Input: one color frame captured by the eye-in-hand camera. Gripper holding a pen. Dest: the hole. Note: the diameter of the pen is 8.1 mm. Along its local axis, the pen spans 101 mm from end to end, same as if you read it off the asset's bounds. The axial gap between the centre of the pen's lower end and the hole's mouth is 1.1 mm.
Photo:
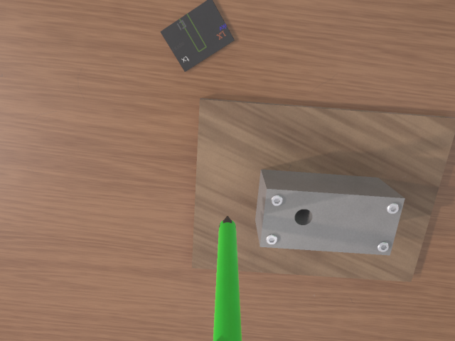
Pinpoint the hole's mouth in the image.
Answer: [303, 217]

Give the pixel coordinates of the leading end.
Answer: [227, 216]

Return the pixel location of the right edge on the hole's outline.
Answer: [312, 215]

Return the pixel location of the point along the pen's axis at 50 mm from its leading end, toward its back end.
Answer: [227, 276]

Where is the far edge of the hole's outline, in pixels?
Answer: [305, 225]

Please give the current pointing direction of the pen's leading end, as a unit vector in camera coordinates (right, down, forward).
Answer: [0.00, -0.31, 0.95]

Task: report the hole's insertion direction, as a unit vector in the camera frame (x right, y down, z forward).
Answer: [0.00, -0.31, 0.95]

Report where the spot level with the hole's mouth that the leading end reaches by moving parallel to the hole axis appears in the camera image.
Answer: [227, 215]

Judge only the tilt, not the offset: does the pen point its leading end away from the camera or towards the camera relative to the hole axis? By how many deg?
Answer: away, 0.4°

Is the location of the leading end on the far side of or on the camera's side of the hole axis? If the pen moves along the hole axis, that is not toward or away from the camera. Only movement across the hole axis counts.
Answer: camera's side

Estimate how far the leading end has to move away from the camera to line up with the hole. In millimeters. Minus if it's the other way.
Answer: +10.7

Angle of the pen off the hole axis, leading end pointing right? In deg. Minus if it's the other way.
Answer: -0.1
